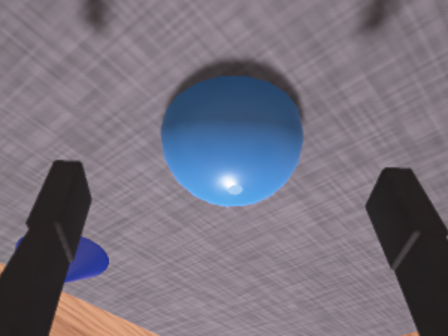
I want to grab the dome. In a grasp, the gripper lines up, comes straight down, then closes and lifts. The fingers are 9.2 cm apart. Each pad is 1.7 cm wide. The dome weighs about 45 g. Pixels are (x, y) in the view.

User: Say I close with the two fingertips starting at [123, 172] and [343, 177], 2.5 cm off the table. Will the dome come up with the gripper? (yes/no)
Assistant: no
